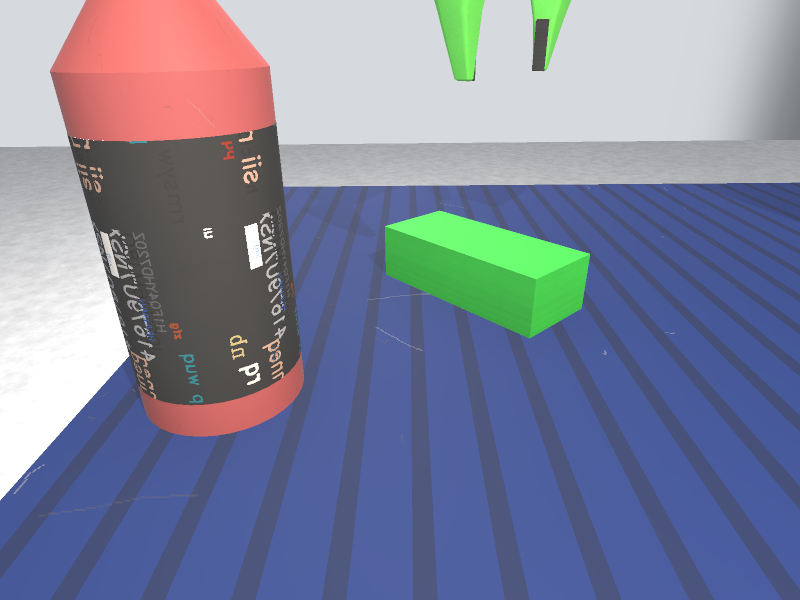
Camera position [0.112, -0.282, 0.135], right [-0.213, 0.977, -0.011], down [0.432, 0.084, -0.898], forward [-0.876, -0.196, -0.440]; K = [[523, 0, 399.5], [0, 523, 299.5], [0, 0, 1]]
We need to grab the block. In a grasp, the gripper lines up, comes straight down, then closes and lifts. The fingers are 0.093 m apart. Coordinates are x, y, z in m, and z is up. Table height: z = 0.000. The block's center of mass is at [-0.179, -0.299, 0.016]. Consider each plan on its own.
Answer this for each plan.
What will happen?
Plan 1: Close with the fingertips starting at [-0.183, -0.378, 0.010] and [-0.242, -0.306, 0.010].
It slips out as the fingers close.
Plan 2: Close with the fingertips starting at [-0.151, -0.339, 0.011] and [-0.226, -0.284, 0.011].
It's held firmly, and lifts cleanly.
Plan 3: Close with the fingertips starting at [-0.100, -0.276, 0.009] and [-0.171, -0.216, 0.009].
The fingers miss it, and close on air.
